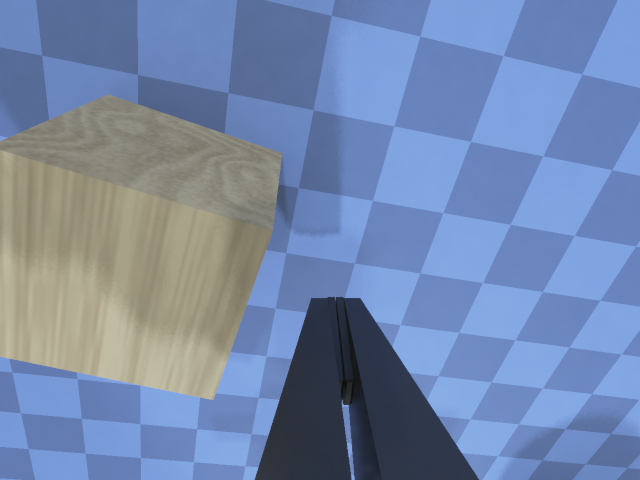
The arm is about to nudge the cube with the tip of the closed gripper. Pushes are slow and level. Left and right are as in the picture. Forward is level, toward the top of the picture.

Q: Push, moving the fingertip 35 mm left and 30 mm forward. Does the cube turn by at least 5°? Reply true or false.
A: true

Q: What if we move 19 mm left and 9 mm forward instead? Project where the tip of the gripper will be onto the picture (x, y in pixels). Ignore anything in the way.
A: (264, 282)

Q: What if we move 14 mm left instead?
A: (285, 309)
